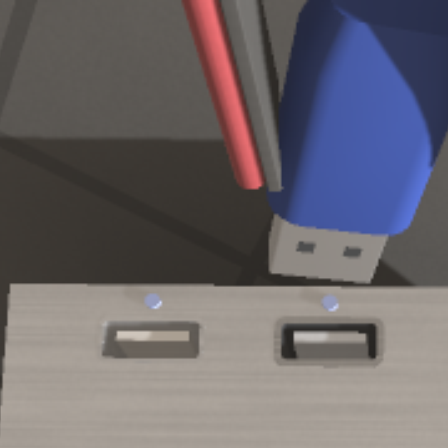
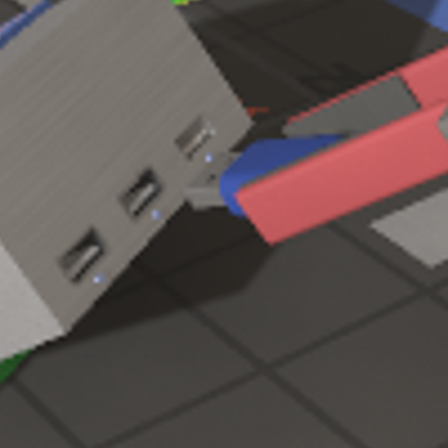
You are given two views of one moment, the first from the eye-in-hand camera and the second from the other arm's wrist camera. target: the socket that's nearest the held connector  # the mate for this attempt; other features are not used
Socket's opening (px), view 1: [329, 341]
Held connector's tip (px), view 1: [319, 263]
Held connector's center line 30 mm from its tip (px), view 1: [377, 71]
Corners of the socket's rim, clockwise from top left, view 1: [281, 323], [377, 323], [376, 360], [280, 359]
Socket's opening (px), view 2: [141, 193]
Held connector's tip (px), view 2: [206, 180]
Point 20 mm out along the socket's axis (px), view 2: [213, 160]
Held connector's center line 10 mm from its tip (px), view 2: [241, 178]
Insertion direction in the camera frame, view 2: [-0.74, 0.30, 0.60]
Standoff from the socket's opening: 15.9 mm
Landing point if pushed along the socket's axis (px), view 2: [150, 205]
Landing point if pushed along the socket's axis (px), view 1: [330, 319]
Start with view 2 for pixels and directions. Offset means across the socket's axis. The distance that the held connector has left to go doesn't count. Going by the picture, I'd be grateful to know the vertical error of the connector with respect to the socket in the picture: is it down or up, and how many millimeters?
Down, 3.0 mm
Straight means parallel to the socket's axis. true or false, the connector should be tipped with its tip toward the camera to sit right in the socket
true
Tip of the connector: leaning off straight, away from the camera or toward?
Away
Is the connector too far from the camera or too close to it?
Too far from the camera, by 0.7 mm.
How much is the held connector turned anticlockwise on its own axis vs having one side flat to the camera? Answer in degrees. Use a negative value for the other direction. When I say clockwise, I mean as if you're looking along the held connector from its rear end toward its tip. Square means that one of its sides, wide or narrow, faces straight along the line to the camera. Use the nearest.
+34
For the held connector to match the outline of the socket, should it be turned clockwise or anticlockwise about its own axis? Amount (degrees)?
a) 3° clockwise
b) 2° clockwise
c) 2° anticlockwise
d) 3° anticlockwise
a
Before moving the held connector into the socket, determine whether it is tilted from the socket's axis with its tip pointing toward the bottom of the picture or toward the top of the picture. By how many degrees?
Up, 13°
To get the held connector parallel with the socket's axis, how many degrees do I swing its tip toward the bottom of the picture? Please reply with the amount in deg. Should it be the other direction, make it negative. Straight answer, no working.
+13
